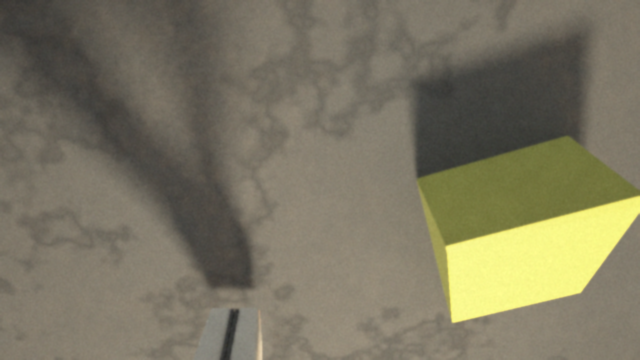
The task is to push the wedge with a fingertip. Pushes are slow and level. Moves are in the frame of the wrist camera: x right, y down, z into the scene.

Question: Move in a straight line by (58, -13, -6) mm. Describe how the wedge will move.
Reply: It slides, and turns counterclockwise by about 10° (seen from above).

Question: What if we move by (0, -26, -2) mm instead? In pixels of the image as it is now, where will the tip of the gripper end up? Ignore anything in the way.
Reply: (235, 226)

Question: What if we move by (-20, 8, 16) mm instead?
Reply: (176, 336)

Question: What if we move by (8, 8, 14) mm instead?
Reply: (275, 340)

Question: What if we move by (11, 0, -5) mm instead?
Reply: (280, 336)
